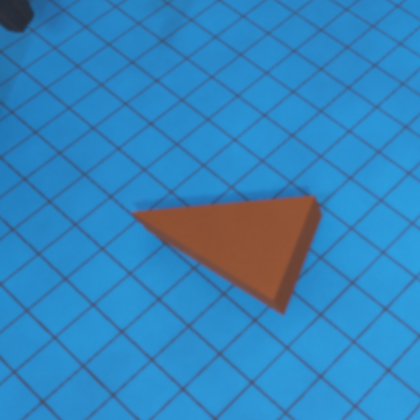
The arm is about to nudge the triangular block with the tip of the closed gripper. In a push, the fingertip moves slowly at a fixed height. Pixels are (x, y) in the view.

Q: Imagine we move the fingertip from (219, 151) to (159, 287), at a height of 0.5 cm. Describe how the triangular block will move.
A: It slides, and turns counterclockwise by about 45° (seen from above).
